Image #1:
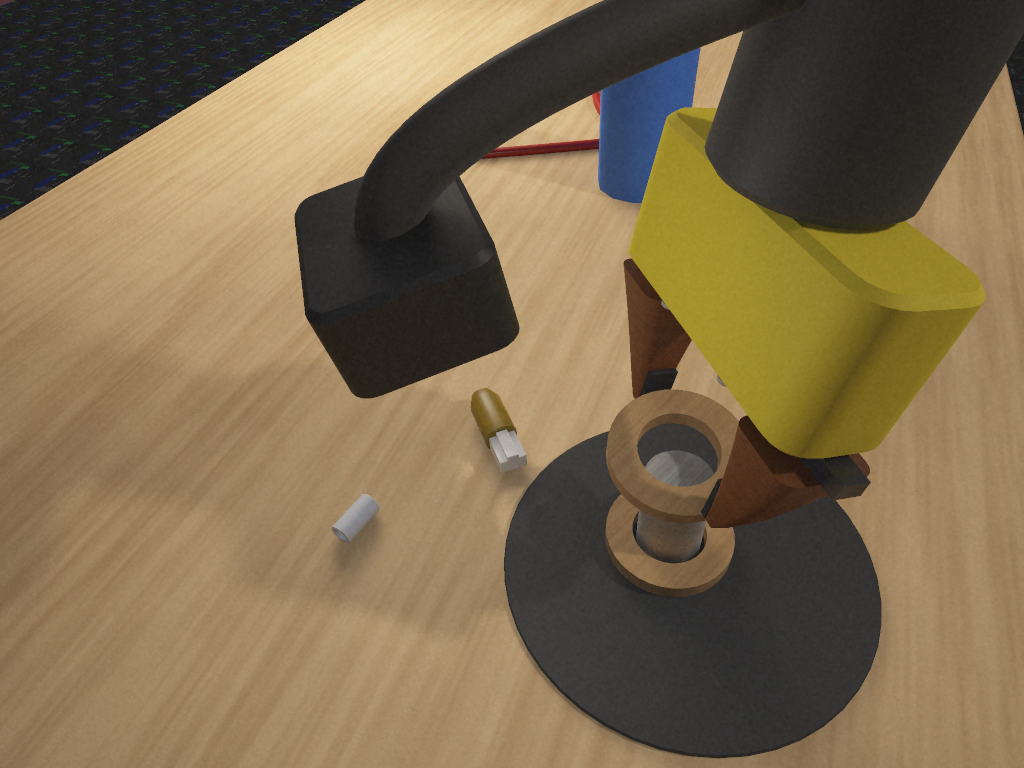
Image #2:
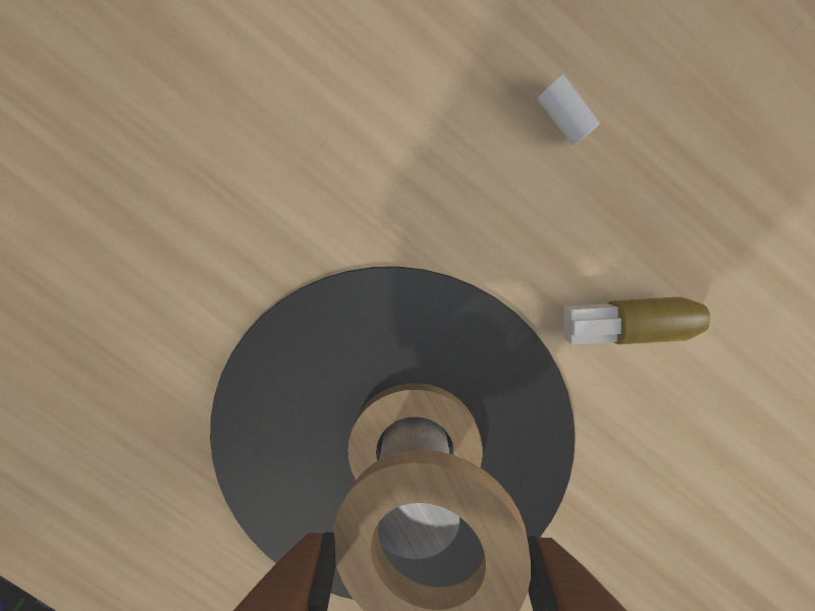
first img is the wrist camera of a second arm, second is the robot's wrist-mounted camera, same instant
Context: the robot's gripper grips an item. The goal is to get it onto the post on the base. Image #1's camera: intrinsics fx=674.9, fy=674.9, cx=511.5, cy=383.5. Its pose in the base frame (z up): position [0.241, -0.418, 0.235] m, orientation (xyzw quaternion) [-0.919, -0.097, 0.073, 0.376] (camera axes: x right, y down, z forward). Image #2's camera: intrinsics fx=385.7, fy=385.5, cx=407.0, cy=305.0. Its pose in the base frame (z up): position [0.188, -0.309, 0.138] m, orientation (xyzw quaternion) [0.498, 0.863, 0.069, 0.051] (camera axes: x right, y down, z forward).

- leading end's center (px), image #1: (676, 457)
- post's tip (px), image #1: (679, 477)
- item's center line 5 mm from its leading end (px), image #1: (678, 450)
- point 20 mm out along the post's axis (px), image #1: (686, 439)
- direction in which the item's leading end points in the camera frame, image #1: [0.05, 0.56, 0.82]
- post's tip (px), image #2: (415, 520)
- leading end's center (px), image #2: (430, 537)
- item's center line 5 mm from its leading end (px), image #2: (427, 552)
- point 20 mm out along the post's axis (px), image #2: (414, 586)
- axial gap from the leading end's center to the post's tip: 6.1 mm
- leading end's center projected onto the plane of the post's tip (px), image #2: (429, 520)
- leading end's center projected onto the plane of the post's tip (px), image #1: (674, 469)

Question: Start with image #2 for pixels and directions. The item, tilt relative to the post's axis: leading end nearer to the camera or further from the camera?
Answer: further

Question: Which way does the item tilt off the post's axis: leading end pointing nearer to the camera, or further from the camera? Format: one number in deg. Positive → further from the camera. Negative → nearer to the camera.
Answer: 3

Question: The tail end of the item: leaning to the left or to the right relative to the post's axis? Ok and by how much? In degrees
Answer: left, 10 degrees
